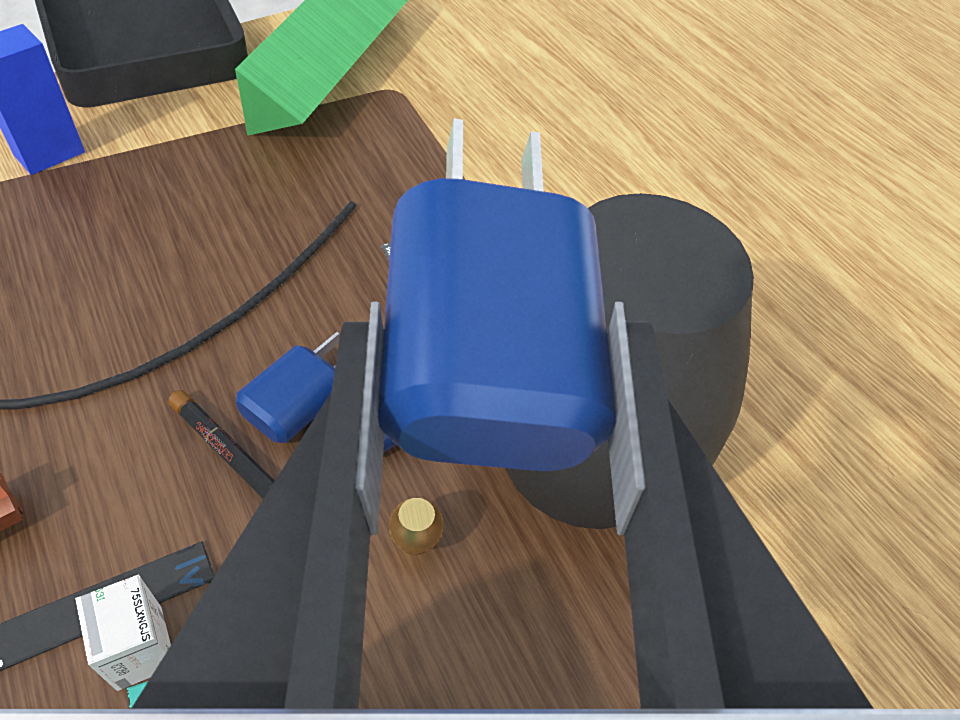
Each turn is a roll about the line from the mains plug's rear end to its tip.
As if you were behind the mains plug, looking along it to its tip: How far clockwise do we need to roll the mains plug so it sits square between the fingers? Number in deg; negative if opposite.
-12
